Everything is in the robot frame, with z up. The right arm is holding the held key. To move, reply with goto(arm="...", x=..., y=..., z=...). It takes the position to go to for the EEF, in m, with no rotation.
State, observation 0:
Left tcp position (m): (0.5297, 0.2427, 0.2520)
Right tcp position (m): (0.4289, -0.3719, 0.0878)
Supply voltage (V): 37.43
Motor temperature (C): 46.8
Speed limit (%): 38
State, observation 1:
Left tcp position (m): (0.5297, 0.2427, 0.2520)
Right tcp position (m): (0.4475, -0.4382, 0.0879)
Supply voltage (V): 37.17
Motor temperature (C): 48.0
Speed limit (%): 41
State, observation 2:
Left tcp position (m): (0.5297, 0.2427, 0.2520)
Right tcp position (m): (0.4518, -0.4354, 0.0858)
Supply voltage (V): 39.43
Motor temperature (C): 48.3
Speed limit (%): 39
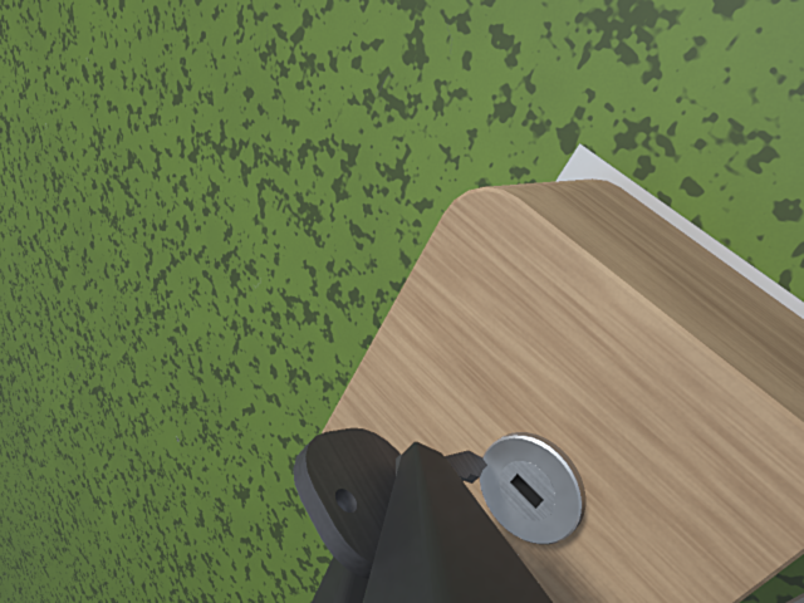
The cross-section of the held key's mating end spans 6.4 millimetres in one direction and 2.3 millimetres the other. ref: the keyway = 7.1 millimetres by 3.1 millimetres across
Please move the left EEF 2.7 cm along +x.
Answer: goto(arm="left", x=0.5567, y=0.2427, z=0.2520)
